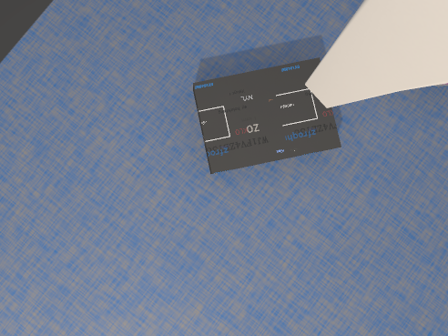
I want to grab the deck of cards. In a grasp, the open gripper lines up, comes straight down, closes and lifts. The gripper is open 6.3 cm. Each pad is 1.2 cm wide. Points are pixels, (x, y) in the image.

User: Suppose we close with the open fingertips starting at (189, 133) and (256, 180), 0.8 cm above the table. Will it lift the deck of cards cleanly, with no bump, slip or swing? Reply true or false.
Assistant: false
